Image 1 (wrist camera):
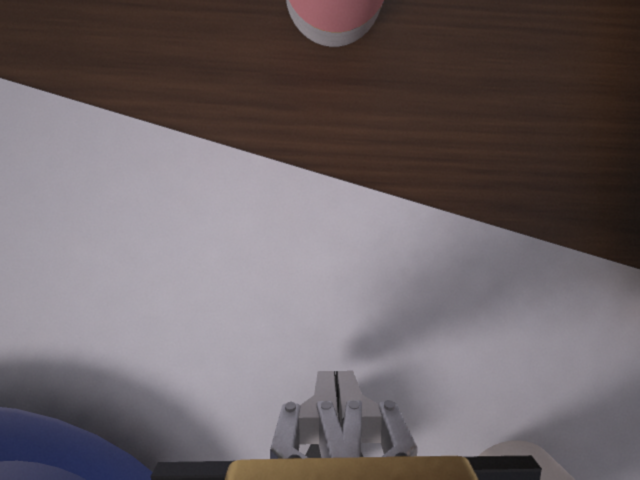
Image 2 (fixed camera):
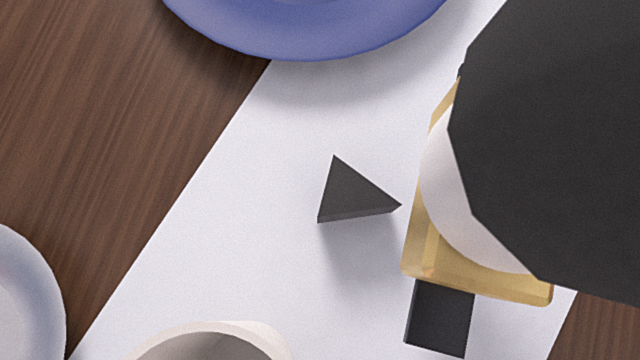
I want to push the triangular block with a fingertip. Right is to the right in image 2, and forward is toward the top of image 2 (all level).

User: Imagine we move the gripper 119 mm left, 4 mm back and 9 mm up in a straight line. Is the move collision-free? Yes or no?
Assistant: No
